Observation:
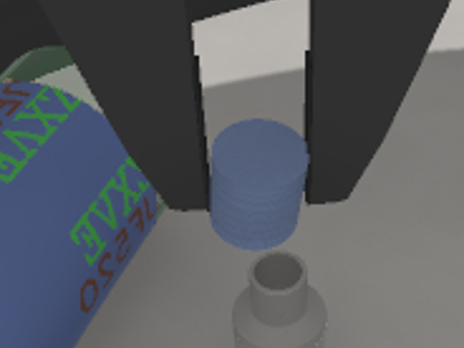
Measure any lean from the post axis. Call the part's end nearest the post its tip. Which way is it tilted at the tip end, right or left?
left
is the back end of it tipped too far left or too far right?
right
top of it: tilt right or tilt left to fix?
left
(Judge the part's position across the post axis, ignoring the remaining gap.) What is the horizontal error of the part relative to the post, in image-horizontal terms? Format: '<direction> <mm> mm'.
left 4.5 mm
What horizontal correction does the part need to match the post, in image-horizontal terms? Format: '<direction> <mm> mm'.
right 4.5 mm
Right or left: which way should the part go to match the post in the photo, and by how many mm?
Right, 4.5 mm
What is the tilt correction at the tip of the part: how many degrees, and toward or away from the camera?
7.4° toward the camera
